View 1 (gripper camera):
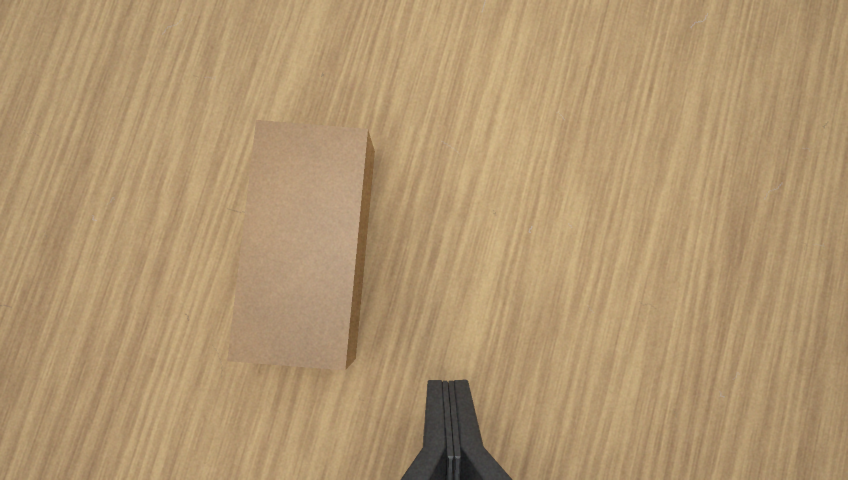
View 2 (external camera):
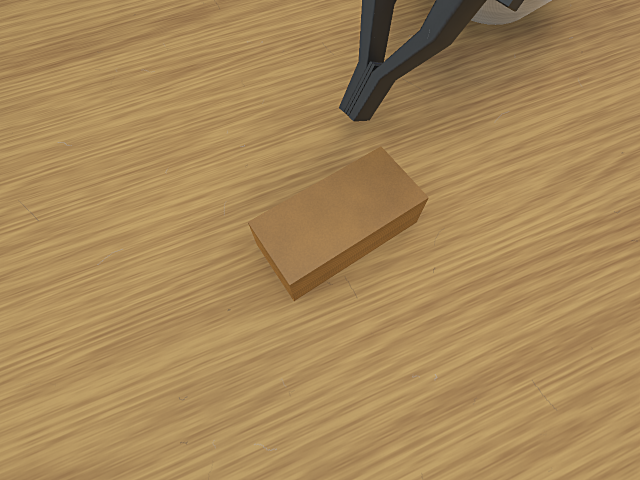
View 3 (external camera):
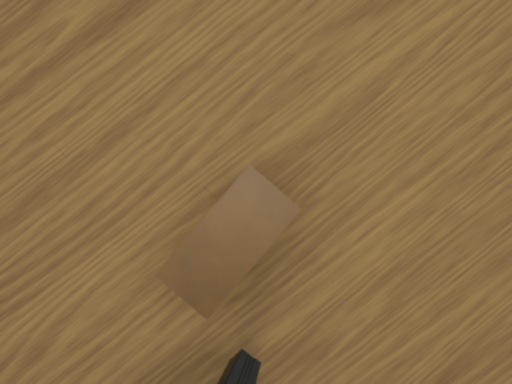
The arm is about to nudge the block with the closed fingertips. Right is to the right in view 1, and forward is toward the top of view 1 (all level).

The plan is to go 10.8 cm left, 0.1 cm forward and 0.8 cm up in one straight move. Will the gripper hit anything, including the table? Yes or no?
No
